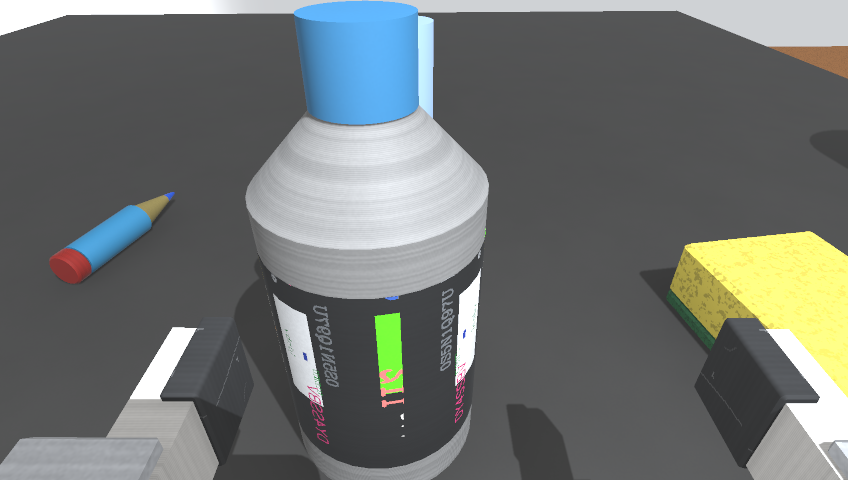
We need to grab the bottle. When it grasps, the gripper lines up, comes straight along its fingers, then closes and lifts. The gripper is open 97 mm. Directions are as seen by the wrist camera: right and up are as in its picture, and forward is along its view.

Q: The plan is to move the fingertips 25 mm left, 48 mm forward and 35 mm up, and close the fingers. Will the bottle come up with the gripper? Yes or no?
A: Yes

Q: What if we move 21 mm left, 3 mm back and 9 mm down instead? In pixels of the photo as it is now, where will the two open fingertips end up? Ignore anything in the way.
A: (136, 397) and (612, 398)
